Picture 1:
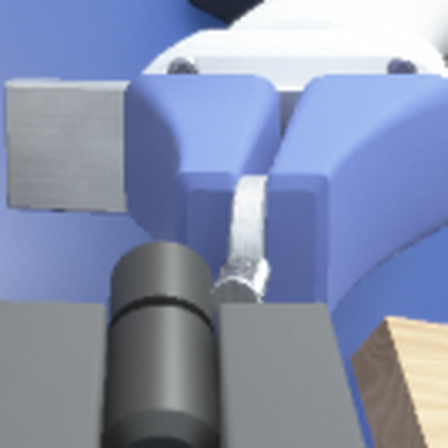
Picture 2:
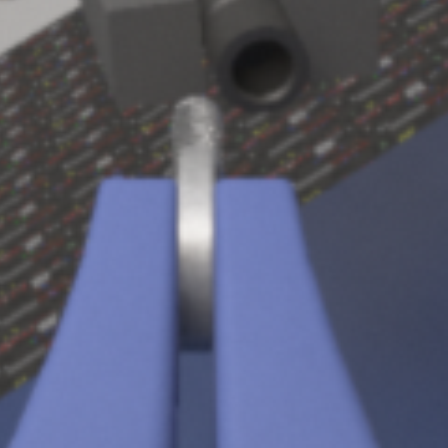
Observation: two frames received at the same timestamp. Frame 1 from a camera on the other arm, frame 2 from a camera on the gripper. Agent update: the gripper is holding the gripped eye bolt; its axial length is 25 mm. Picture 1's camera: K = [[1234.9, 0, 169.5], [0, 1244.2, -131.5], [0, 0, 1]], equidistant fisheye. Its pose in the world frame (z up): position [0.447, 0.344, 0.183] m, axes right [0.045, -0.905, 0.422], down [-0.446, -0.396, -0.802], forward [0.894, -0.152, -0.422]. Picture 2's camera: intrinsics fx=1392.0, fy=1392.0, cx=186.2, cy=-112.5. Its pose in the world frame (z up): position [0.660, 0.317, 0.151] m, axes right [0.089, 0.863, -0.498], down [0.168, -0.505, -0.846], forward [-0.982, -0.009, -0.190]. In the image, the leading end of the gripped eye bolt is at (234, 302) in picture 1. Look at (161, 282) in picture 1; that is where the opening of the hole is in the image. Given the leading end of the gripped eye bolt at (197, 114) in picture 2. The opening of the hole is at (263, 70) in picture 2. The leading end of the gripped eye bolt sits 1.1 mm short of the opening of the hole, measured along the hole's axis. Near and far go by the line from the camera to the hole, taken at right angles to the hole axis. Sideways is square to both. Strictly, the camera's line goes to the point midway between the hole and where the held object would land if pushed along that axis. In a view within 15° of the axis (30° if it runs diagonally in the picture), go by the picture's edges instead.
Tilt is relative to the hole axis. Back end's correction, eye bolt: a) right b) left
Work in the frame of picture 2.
a
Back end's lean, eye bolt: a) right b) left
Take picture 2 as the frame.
b
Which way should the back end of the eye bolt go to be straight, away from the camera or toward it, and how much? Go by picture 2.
Toward the camera, 17 degrees.
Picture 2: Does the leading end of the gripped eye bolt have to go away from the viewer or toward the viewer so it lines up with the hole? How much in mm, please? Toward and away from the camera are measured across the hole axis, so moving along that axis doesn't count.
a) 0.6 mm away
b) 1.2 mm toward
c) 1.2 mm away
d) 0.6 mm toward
b
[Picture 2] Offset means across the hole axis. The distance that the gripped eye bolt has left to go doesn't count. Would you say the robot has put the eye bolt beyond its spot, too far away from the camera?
Yes
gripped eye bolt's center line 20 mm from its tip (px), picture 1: (255, 247)
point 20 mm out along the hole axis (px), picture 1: (161, 169)
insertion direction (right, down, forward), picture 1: [0.00, 0.31, -0.95]
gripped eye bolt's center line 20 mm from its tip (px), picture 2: (196, 287)
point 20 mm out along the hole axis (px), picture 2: (310, 171)
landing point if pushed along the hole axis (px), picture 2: (195, 109)
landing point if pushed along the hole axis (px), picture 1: (234, 308)
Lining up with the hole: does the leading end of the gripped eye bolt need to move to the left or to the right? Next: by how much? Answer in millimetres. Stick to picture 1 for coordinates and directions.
left, 6.8 mm
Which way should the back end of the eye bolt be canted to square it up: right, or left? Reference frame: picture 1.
It should be canted left.
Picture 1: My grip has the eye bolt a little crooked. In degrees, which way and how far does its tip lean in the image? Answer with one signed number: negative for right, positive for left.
9°
